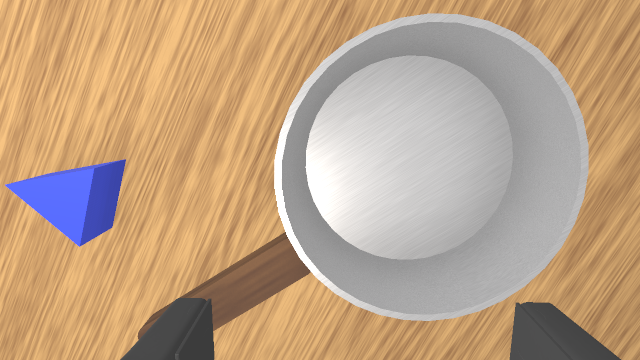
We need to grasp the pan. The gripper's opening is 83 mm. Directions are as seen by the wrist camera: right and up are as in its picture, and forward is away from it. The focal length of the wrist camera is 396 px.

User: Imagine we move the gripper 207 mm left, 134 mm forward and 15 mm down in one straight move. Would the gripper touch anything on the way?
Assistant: No

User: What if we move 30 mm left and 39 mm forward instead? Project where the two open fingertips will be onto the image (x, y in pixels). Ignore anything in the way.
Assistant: (162, 290) and (382, 292)

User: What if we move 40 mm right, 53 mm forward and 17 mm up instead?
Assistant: (343, 240) and (546, 242)
